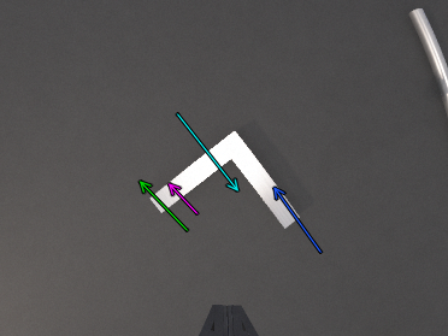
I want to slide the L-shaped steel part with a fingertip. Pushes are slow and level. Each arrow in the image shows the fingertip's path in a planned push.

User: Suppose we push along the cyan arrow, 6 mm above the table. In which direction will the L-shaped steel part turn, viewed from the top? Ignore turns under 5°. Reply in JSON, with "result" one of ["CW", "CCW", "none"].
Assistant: {"result": "none"}
